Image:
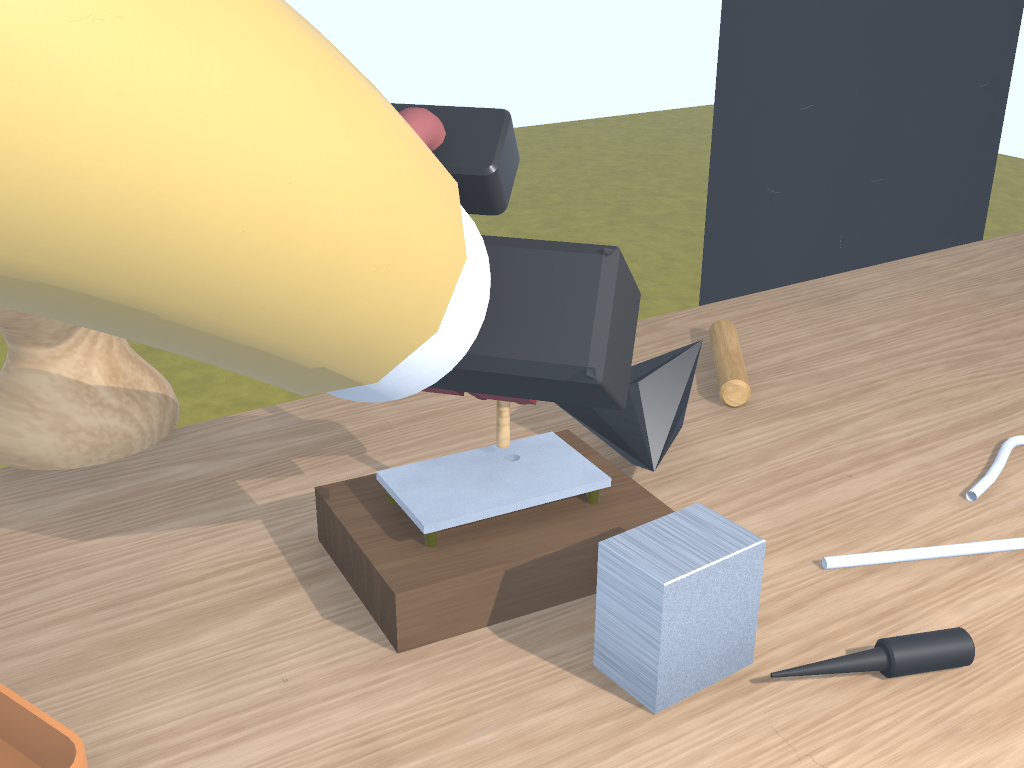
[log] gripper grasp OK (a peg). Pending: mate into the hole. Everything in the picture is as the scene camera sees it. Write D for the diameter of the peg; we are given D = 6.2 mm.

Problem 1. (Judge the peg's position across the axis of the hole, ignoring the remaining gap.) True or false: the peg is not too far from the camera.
False

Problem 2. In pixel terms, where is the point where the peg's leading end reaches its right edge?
[509, 445]

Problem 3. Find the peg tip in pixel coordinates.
[503, 445]

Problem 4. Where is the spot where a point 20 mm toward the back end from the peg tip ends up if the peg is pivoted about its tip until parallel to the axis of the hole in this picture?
[503, 405]

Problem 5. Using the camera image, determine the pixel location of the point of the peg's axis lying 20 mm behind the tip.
[503, 405]

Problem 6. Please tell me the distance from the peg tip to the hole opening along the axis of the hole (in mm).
5.5 mm

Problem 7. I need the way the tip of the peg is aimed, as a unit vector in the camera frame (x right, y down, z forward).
[-0.01, 0.92, 0.40]

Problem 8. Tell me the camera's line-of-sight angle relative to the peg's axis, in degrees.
63 deg

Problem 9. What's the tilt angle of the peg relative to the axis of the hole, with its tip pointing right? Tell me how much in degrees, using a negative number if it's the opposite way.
0

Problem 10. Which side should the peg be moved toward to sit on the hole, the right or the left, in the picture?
right

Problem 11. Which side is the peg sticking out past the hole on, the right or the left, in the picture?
left

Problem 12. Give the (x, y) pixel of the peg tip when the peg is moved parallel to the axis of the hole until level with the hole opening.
[503, 456]

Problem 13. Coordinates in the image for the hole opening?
[512, 457]
